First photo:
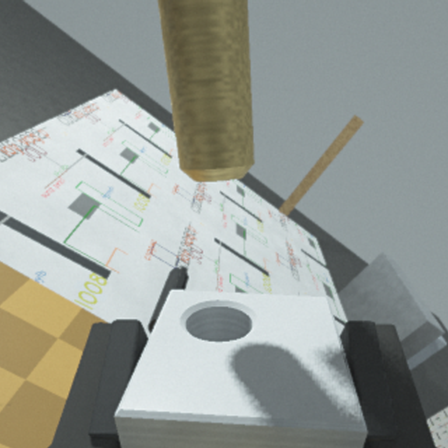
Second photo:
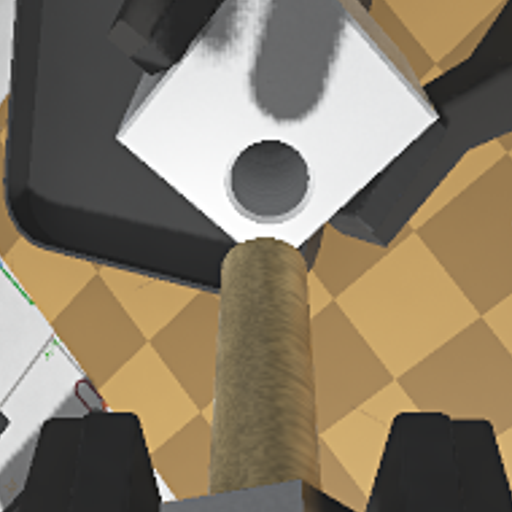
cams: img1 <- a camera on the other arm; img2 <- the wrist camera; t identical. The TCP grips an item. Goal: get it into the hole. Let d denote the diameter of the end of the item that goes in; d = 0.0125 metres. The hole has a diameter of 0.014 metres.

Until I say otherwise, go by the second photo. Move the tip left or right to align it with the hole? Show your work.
Tip at (264, 264), hole at (269, 182)
Gap along the axis ≈ 27.1 mm
Pushed straight in, it lands at (263, 189)
Its miss has a component of 5.8 px left
Scale that way ≈ 5.66 px/mm
Offset = 5.8 / 5.66 = 1.0 mm
So: Right
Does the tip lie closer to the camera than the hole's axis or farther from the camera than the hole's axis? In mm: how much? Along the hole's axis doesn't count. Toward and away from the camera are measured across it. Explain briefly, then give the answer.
The second photo: tip at (264, 264), hole at (269, 182)
The first photo: tip at (218, 178), hole at (219, 319)
Let g be the gap along the axis, d the offset away from the second photo's camera, and s the offset to the right in the second photo
s ≈ -1.0 mm
In the second photo it looks 11.6 mm out along the axis: 0.38 g + 0.92 d + 0.01 s = 11.6
In the first photo it looks 23.8 mm out along the axis: 0.84 g + 0.42 d - 0.33 s = 23.8
Solving: g = 27.3 mm, d = 1.4 mm
So: Farther, 1.4 mm
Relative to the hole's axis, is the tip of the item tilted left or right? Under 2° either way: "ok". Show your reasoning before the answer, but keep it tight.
Tip at (264, 264)
30 mm back along its center line: (264, 416)
If it were straight, that would be at (264, 391)
The difference has a component of 0.1 px right
At about 8.43 px/mm, that's 0.1 / 8.43 = 0.0 mm
Its back end leans asin(0.0 / 30) = 0° that way
So: ok
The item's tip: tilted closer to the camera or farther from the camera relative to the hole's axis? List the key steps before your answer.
If it were straight, the item would be seen about 29° from end-on
It's seen about 37° from end-on
Its back end leans 37 - 29 = 8° farther from the camera, so its tip points closer to the camera
So: Closer
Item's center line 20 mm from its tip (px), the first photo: (205, 29)
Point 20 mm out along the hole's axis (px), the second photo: (270, 234)
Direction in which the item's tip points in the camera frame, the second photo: [0.02, -0.75, 0.66]
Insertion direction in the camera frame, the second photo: [0.02, -0.66, 0.76]
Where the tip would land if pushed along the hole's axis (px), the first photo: (219, 314)
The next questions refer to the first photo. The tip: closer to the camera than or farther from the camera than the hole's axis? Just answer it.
Farther
